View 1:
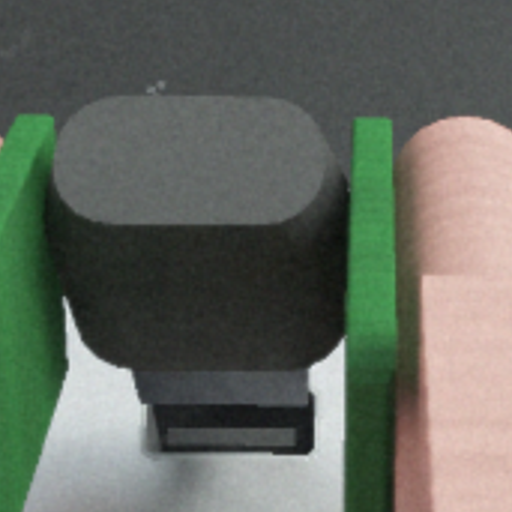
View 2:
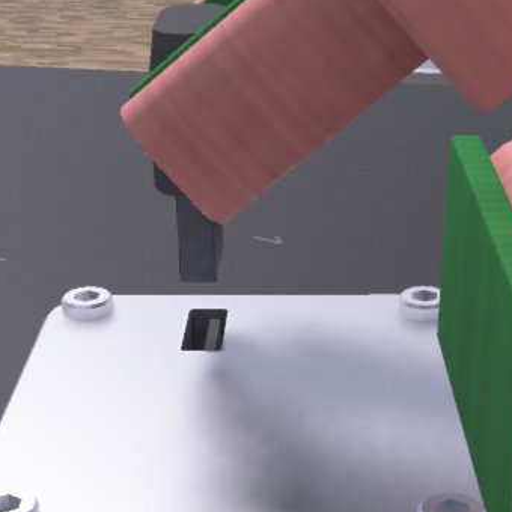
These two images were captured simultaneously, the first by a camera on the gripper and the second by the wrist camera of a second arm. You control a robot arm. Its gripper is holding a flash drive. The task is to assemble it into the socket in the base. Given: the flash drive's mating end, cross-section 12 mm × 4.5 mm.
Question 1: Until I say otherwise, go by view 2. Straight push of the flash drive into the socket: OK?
Yes. It's lined up and straight, so slide it straight in.
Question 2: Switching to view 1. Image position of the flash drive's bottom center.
[225, 376]
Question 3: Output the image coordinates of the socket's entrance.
[230, 421]
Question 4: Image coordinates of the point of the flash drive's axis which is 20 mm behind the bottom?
[204, 250]
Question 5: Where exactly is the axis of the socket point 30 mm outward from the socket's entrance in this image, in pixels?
[202, 244]
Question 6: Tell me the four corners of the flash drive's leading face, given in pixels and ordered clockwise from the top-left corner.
[142, 345], [311, 347], [309, 406], [138, 405]
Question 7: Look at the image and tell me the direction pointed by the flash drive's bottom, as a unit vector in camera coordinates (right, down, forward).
[0.00, 0.47, 0.88]
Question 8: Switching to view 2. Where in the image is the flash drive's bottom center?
[202, 264]
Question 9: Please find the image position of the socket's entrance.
[204, 329]
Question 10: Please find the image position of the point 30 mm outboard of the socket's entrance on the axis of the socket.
[195, 103]
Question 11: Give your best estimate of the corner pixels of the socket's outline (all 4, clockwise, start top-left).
[189, 309], [228, 309], [221, 351], [179, 351]
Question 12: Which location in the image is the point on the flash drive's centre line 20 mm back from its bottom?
[195, 111]
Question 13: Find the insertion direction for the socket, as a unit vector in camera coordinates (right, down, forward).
[0.04, 0.94, 0.34]
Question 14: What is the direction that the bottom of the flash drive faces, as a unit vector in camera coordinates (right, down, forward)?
[0.04, 0.94, 0.34]
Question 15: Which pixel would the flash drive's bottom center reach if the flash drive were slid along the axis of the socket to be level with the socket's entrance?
[205, 329]
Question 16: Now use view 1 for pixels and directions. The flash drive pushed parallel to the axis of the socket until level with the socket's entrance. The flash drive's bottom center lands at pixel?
[232, 421]
